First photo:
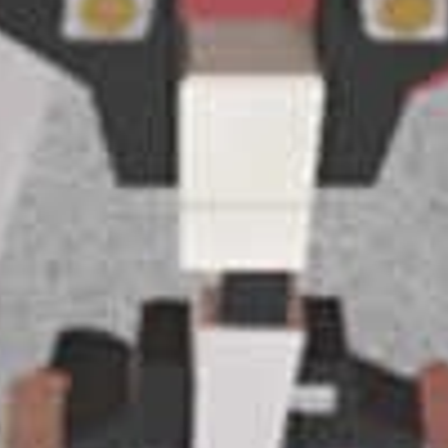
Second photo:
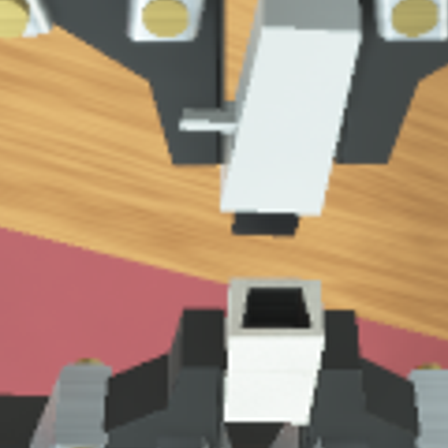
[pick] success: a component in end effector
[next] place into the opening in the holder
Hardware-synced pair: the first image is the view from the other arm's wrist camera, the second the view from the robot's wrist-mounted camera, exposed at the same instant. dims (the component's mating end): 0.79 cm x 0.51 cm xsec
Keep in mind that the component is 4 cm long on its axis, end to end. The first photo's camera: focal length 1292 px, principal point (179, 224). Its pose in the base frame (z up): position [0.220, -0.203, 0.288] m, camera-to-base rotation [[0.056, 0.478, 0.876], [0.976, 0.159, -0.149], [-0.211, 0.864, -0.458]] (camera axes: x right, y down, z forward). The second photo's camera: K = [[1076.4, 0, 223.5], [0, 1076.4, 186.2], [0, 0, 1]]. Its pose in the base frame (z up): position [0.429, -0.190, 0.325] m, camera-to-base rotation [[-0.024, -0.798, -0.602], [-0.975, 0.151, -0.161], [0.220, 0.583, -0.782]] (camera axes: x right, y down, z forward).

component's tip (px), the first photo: (256, 258)
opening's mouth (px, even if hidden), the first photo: (241, 235)
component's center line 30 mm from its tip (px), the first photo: (234, 440)
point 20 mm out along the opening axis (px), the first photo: (234, 356)
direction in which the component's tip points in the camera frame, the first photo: [0.05, -0.77, -0.64]
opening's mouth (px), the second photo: (276, 307)
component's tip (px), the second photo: (262, 218)
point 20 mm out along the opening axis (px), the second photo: (288, 212)
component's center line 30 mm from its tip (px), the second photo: (296, 70)
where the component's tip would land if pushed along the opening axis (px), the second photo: (257, 266)
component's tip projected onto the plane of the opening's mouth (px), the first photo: (261, 190)

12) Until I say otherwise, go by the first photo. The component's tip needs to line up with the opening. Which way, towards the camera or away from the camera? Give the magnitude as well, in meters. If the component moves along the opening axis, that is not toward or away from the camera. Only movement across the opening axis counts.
towards, 0.0064 m

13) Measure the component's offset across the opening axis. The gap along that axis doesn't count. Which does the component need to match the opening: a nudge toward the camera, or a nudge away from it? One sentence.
It needs a nudge toward the camera.

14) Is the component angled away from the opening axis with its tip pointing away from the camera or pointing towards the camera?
away

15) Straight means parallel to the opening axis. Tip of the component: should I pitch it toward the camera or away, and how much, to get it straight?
Toward, 7.5°

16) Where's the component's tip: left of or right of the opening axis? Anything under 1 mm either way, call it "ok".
right

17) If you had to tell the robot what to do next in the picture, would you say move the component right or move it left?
I'd say move it left.
